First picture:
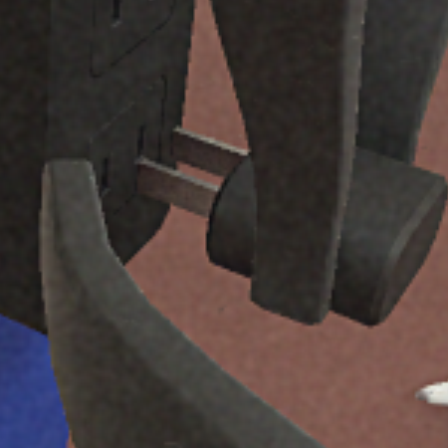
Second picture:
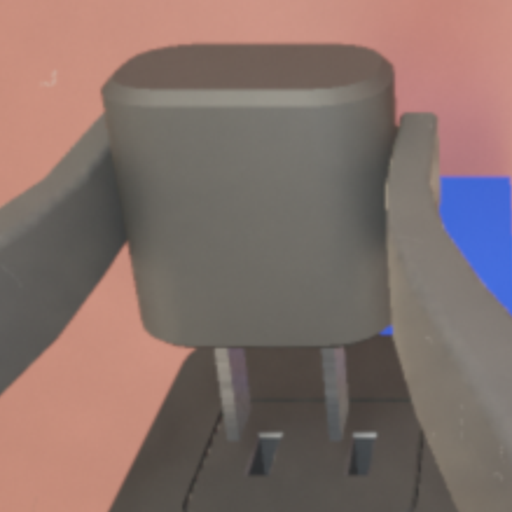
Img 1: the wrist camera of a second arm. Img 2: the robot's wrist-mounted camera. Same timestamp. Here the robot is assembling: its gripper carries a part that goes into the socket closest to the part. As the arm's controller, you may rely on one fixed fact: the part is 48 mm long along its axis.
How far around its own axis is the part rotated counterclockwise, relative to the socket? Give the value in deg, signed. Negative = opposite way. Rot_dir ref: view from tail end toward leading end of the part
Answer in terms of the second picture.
0
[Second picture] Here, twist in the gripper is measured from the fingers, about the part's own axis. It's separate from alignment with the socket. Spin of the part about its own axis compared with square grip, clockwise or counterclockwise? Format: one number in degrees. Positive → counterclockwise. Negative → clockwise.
0
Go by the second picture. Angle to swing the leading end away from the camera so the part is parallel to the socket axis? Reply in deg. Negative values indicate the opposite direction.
0
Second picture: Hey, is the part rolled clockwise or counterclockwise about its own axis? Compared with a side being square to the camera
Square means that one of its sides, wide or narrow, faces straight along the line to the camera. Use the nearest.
Clockwise
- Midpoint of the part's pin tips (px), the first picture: [155, 157]
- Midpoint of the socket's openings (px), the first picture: [124, 158]
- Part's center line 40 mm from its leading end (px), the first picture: [367, 235]
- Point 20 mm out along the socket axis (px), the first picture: [224, 194]
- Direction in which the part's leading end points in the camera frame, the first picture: [-0.81, -0.36, 0.47]
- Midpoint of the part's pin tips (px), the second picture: [289, 426]
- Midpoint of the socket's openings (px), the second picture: [312, 453]
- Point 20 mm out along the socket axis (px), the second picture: [299, 324]
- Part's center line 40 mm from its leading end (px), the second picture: [258, 135]
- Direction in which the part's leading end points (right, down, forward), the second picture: [0.00, 0.91, 0.41]
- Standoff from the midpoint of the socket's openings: 5.0 mm
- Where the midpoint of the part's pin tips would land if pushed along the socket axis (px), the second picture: [293, 457]
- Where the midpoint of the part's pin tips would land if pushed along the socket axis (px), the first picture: [131, 149]
